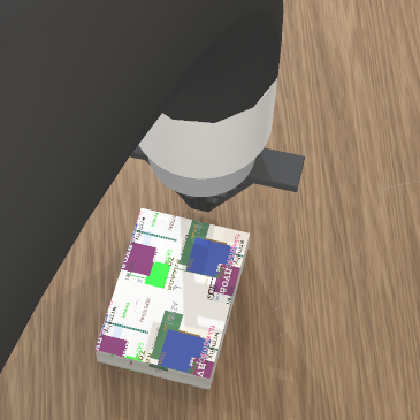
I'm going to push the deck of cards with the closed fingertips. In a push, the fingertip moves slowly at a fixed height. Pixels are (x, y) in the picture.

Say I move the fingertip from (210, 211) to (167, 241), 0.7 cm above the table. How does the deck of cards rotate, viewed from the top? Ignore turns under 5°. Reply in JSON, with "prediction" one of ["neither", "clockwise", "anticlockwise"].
{"prediction": "anticlockwise"}
